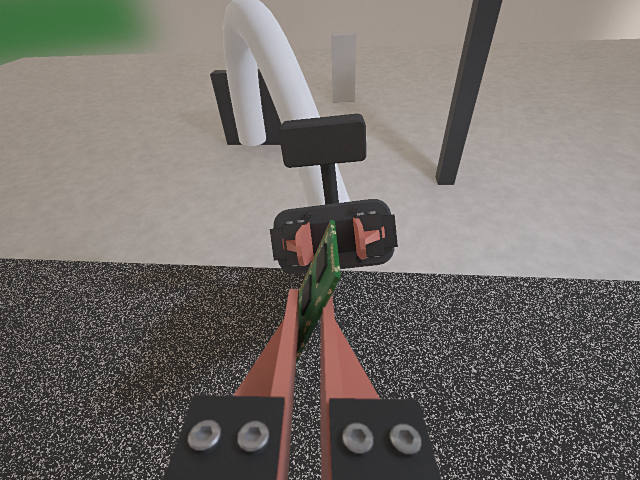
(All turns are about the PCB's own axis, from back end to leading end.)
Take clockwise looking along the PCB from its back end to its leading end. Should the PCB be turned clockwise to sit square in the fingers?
no
